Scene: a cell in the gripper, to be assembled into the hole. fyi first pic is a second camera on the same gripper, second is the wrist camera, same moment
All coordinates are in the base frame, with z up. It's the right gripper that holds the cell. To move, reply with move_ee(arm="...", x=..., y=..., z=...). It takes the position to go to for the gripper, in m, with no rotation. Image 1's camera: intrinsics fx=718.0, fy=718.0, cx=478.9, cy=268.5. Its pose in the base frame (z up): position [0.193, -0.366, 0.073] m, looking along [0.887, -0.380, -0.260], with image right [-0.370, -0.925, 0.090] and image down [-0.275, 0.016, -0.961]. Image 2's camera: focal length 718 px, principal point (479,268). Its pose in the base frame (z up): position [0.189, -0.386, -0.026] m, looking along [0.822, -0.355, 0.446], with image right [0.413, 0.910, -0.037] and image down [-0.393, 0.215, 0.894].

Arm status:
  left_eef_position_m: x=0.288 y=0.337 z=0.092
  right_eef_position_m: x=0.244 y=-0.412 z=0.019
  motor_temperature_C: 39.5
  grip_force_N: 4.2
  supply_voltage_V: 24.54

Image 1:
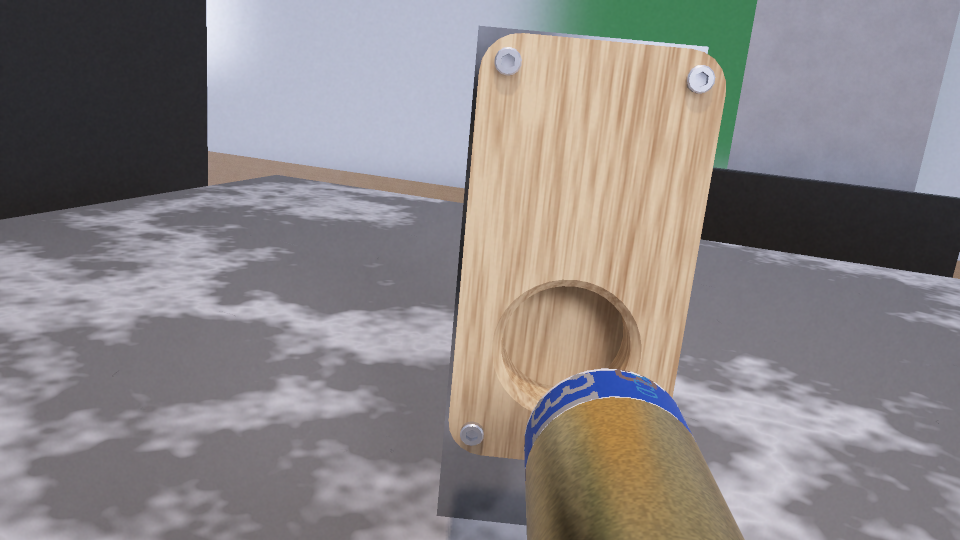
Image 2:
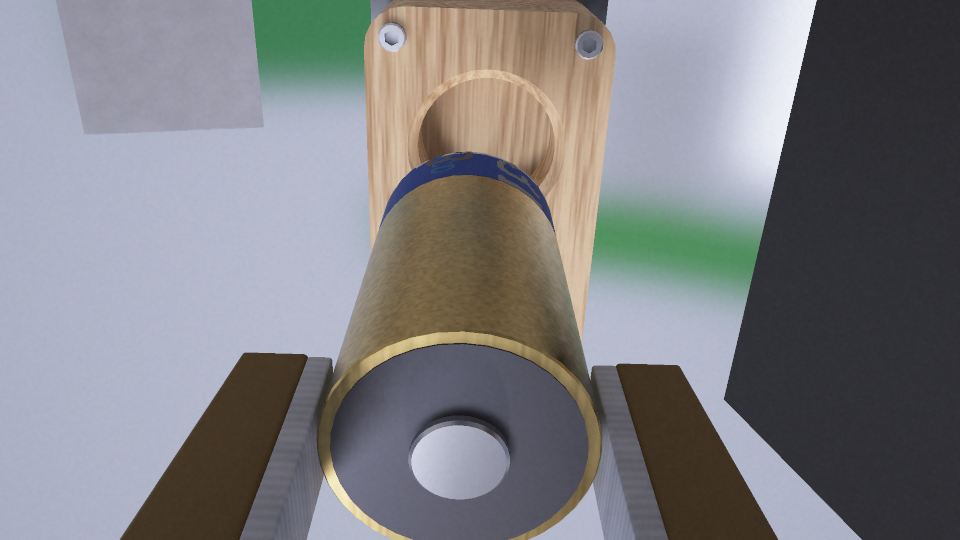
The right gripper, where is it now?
x=0.244 y=-0.412 z=0.019
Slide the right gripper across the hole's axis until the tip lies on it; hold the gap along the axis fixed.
move_ee(arm="right", x=0.245, y=-0.409, z=0.018)
